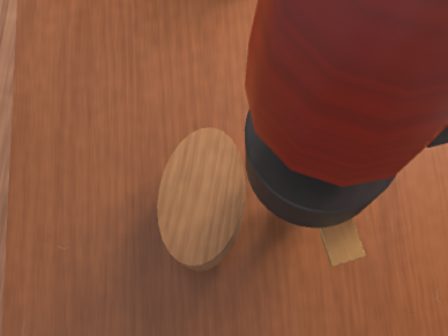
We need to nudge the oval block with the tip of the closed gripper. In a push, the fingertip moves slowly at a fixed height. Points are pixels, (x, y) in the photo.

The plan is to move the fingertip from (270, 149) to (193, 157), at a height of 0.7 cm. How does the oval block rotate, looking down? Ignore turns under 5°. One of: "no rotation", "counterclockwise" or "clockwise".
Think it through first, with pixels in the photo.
In the photo, it goes mostly left.
The center of mass is at (204, 201). Projected to the push's height, it's at (205, 205).
The push's line passes above the center of mass.
Pushing left, above the center of mass, turns it counterclockwise.
Answer: counterclockwise
